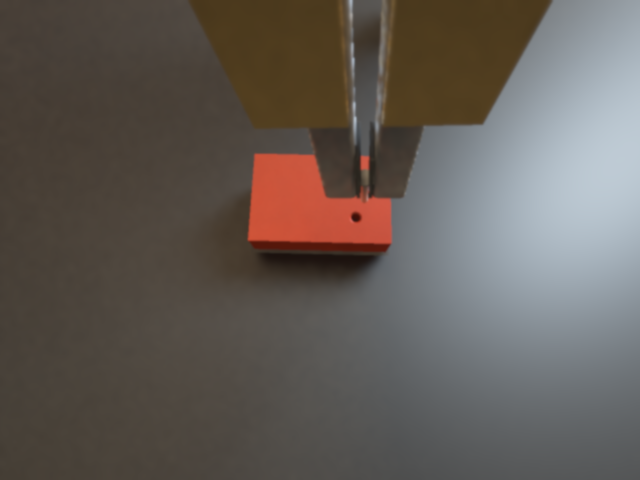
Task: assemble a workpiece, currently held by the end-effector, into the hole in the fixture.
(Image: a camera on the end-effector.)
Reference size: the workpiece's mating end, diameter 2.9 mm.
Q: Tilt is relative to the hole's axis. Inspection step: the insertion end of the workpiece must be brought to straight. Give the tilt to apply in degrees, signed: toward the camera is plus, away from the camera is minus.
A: 2.2°
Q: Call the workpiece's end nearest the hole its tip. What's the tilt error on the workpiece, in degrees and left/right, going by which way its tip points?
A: 5.2° right
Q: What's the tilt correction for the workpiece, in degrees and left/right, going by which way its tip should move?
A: 5.2° left
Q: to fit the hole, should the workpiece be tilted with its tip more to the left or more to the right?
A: left
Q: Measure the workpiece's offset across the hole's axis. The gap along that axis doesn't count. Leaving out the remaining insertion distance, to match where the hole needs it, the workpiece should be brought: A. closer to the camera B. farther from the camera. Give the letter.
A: B
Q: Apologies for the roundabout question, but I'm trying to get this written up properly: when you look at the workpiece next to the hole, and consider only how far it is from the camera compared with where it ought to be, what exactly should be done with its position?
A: Move it farther from the camera
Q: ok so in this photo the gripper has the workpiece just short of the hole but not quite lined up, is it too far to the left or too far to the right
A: too far to the right
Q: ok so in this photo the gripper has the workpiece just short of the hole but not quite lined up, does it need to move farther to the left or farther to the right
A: farther to the left
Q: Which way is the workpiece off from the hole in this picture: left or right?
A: right
